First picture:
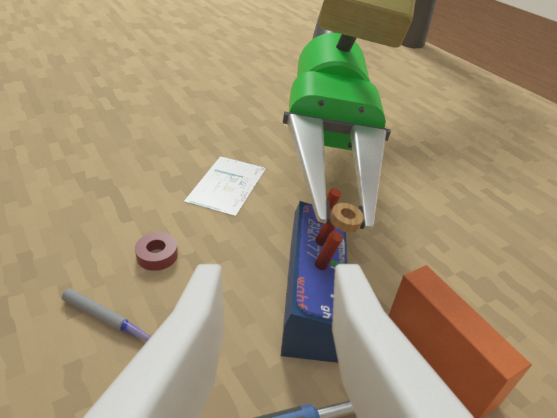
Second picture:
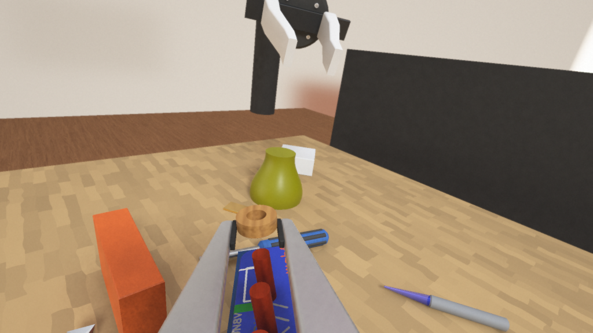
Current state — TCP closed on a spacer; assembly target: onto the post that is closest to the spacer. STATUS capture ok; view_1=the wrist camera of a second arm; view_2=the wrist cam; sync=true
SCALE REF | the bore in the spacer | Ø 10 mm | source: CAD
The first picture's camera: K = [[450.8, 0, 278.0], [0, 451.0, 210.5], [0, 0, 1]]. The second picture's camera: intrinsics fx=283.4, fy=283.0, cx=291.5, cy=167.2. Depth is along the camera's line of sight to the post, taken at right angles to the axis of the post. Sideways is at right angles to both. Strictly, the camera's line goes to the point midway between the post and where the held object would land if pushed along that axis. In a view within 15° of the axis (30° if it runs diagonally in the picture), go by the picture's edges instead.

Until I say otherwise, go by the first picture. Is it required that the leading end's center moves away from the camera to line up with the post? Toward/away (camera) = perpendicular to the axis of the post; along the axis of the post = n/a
Yes

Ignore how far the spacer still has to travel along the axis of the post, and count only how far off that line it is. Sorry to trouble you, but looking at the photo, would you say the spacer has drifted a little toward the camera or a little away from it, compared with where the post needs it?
toward
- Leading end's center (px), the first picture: (344, 221)
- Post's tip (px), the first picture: (336, 236)
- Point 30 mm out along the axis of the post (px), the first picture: (354, 203)
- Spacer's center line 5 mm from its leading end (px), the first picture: (347, 215)
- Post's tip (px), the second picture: (260, 254)
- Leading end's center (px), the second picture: (257, 226)
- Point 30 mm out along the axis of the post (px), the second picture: (251, 204)
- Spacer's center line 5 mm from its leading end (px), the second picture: (256, 218)
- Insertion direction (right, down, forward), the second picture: [0.10, 0.91, 0.39]
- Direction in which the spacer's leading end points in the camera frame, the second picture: [0.02, 0.93, 0.38]
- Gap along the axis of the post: 15.8 mm
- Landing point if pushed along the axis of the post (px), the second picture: (261, 251)
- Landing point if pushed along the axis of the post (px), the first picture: (335, 238)
